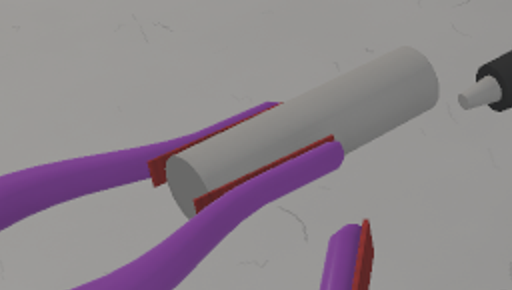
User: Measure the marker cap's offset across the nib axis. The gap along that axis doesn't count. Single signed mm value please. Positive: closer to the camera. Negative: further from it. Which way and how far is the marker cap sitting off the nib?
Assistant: -9.4

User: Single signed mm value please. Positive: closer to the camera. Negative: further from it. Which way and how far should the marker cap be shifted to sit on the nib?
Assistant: 9.4

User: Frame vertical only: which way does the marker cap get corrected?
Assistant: Toward the bottom

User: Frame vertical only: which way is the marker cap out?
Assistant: Toward the top

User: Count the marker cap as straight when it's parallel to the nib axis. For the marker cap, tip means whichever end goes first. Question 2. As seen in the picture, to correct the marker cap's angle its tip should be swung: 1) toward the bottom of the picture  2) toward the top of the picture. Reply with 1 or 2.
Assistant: 1

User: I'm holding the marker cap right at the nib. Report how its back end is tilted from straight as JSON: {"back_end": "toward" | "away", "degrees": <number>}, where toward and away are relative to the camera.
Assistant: {"back_end": "toward", "degrees": 5}
